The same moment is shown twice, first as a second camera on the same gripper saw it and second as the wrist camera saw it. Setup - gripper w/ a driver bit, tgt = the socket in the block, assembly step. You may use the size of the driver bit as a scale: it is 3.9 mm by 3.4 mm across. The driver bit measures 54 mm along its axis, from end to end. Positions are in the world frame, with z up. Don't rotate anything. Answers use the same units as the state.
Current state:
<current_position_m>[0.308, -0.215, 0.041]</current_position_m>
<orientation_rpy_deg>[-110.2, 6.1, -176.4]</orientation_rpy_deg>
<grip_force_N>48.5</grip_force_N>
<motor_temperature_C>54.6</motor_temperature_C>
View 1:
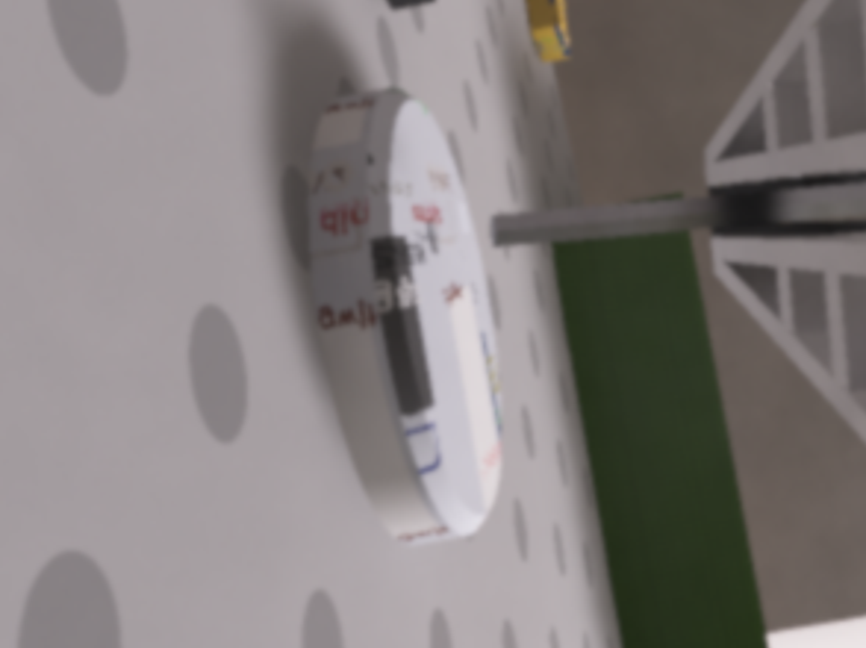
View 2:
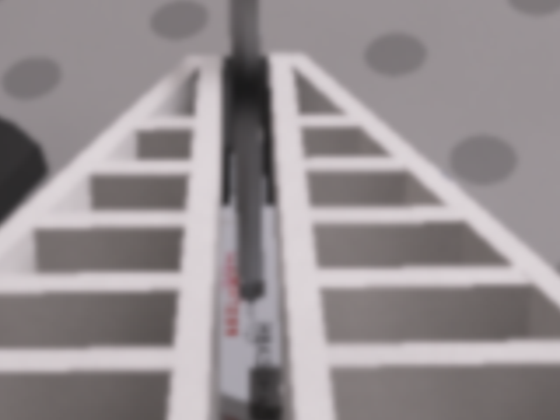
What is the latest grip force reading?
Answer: 48.5 N

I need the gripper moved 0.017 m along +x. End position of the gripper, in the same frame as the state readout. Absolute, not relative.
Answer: [0.325, -0.215, 0.041]
